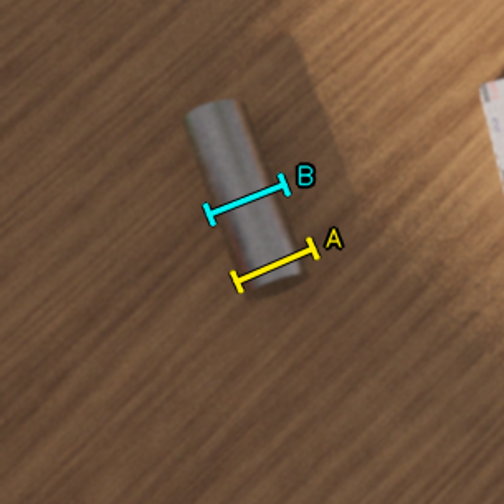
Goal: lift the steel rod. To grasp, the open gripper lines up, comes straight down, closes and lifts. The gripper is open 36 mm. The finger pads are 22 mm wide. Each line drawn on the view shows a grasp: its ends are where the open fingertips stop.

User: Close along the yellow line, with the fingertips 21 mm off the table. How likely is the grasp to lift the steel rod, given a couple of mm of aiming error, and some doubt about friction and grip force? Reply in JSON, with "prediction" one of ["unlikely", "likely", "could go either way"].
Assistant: {"prediction": "unlikely"}
